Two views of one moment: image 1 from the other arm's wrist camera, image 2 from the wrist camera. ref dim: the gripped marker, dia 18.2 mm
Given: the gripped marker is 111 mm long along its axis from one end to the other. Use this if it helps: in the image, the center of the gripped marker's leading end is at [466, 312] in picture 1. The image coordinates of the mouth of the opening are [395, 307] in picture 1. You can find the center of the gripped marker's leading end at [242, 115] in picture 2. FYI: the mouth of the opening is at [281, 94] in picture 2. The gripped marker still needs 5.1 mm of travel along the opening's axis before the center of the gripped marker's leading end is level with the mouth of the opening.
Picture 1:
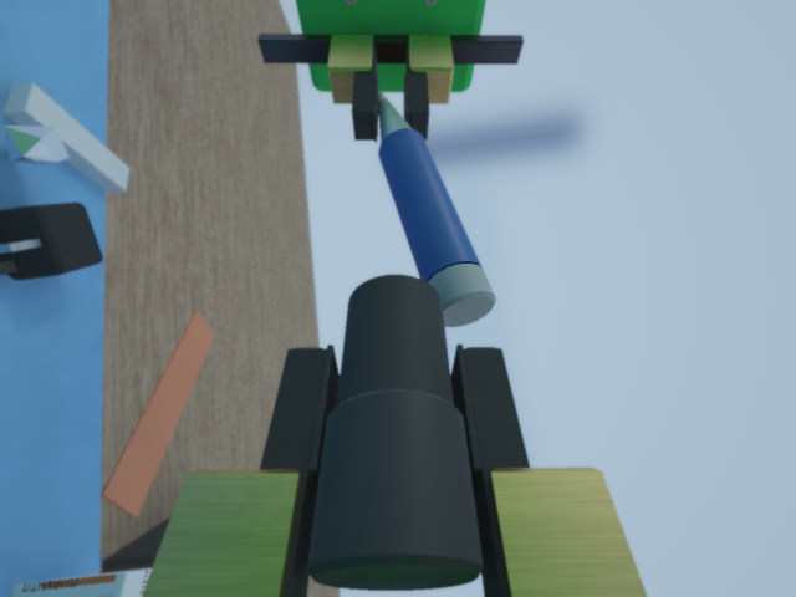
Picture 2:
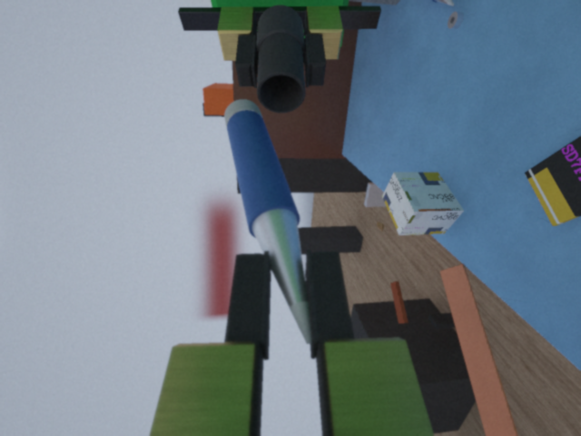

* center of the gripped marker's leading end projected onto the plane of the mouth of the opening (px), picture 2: [243, 108]
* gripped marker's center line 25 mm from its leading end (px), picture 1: [439, 244]
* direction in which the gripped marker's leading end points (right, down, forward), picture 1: [0.24, 0.82, -0.52]
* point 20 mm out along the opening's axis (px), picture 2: [281, 124]
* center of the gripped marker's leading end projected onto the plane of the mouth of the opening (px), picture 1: [468, 327]
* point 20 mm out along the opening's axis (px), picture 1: [395, 255]
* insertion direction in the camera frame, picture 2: [-0.02, -0.88, 0.48]

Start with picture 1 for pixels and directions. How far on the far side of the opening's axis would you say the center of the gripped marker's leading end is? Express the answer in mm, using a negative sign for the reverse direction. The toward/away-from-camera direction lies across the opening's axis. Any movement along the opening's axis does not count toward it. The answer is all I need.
10.6

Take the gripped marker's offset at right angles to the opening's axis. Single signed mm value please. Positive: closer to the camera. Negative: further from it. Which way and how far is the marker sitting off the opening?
-10.6

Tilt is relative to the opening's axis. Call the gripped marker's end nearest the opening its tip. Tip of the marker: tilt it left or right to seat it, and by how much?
Left by 12°

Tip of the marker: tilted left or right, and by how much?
Right by 12°

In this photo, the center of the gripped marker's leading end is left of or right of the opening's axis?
right

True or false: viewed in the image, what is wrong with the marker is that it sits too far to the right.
True

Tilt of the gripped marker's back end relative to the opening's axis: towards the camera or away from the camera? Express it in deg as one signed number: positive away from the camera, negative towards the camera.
-14

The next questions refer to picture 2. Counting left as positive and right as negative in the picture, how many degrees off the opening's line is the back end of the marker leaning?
-12°

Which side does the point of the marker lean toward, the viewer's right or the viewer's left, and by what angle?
The viewer's left, 12°
